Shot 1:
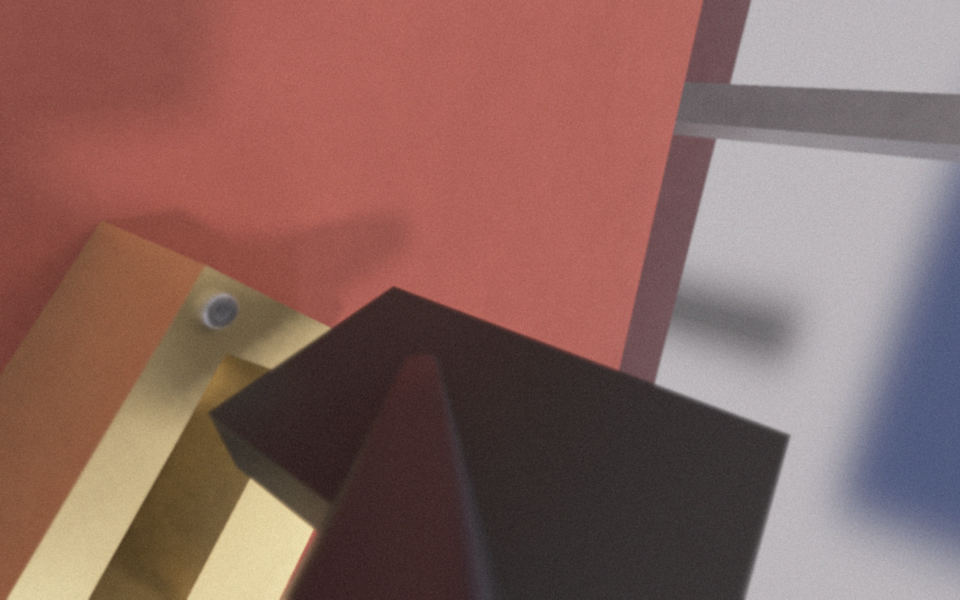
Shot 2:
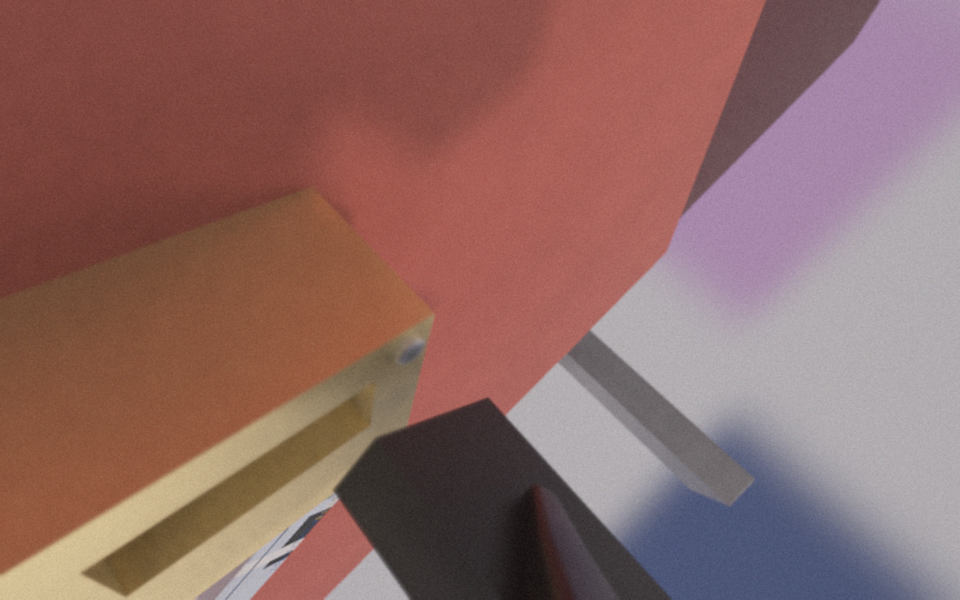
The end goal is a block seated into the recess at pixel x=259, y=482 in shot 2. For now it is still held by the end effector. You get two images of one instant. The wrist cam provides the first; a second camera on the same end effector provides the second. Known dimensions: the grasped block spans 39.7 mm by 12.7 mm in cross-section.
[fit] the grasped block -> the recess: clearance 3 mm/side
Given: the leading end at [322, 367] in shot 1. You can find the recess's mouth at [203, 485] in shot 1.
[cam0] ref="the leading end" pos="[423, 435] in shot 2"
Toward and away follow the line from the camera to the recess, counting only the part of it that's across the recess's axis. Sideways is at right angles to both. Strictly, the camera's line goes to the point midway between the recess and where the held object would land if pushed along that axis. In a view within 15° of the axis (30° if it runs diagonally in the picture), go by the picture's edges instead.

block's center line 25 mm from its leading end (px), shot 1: [427, 424]
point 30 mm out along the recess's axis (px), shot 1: [313, 579]
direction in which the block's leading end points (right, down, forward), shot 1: [-0.81, -0.29, 0.51]
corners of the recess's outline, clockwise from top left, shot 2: [79, 573], [376, 380], [370, 425], [126, 597]
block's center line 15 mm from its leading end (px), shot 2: [474, 498]
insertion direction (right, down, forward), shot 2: [-0.68, -0.66, 0.34]
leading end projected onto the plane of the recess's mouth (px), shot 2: [390, 397]
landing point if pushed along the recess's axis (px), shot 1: [288, 349]

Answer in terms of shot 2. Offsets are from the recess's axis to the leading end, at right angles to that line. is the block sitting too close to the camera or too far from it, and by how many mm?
too far from the camera, 8 mm

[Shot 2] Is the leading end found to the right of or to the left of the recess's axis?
right

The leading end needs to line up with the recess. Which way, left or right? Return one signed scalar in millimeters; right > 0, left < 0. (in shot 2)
-26

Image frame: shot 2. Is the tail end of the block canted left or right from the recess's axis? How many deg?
left, 1.2°

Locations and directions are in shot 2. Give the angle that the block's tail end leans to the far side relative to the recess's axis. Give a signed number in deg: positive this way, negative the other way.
0.0

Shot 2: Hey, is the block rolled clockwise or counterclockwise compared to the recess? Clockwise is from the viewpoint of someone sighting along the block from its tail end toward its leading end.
clockwise

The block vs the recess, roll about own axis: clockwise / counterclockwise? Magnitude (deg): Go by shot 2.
clockwise, 36.4°

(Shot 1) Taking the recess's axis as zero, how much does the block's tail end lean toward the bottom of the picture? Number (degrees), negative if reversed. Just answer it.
1.0

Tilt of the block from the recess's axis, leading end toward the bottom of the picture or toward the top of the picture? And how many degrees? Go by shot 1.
up, 1.0°
